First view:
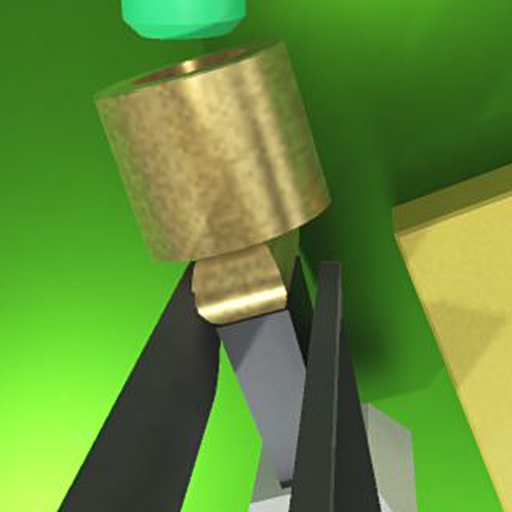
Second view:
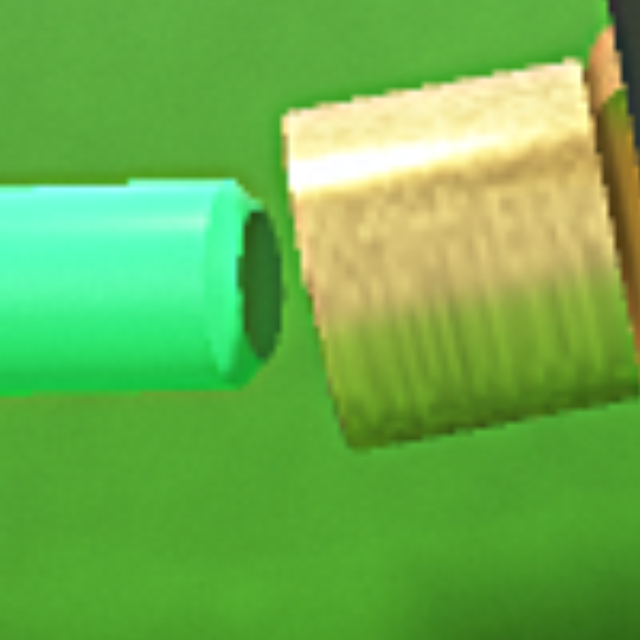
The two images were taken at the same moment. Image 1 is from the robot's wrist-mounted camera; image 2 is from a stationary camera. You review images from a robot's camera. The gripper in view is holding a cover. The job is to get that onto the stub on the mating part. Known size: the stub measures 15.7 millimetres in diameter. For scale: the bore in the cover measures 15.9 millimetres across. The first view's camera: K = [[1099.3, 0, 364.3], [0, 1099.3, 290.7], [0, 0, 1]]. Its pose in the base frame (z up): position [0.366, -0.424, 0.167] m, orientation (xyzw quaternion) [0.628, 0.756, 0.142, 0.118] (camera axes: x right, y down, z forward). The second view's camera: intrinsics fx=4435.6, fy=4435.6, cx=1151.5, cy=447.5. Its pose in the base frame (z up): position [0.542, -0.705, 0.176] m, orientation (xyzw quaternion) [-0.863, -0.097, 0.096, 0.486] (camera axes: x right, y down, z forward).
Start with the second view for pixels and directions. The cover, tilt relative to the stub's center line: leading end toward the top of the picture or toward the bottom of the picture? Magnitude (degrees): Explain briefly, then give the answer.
Leading end at [318, 283]
20 mm back along its center line: [582, 234]
If it were straight, that would be at [580, 275]
The difference has a component of 41.0 px toward the top of the picture
At about 13.36 px/mm, that's 41.0 / 13.36 = 3.1 mm
Its back end leans asin(3.1 / 20) = 9° that way, so its leading end points toward the bottom of the picture
So: 9° down
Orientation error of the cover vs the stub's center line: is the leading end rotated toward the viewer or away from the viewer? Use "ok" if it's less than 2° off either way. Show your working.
If it were straight, the cover would be seen about 74° from end-on
It's seen about 86° from end-on
Its back end leans 86 - 74 = 12° away from the viewer, so its leading end points toward the viewer
So: toward
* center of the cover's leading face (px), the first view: [188, 66]
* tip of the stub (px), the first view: [186, 32]
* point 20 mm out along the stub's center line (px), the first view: [197, 182]
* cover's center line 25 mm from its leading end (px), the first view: [245, 243]
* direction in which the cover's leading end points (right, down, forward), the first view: [-0.27, -0.91, -0.31]
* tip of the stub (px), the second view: [260, 284]
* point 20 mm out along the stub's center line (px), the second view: [522, 275]
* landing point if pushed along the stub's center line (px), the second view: [261, 285]
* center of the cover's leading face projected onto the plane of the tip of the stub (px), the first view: [186, 32]
